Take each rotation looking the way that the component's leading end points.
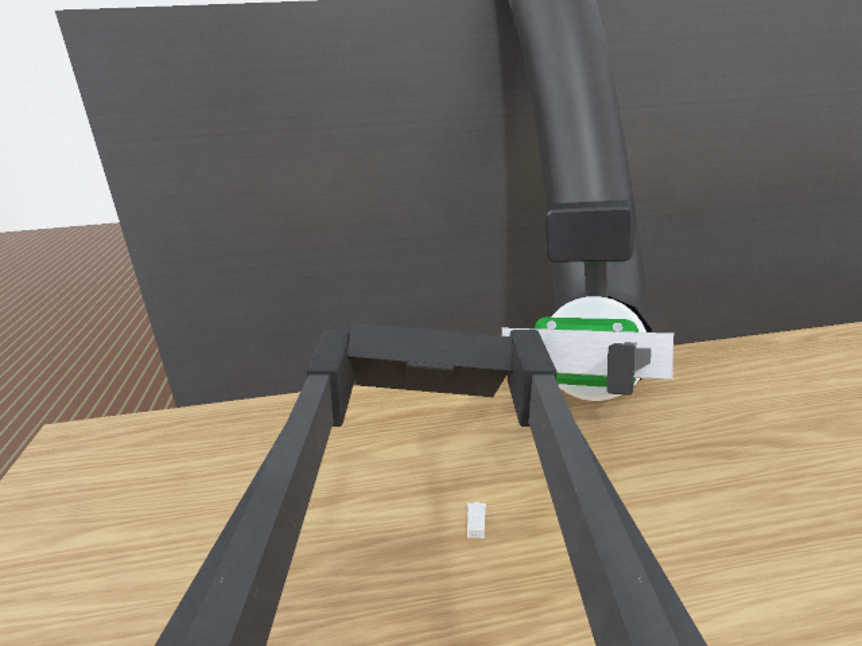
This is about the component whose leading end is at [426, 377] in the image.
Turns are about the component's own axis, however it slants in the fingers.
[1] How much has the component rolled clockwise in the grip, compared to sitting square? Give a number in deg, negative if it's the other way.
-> +4
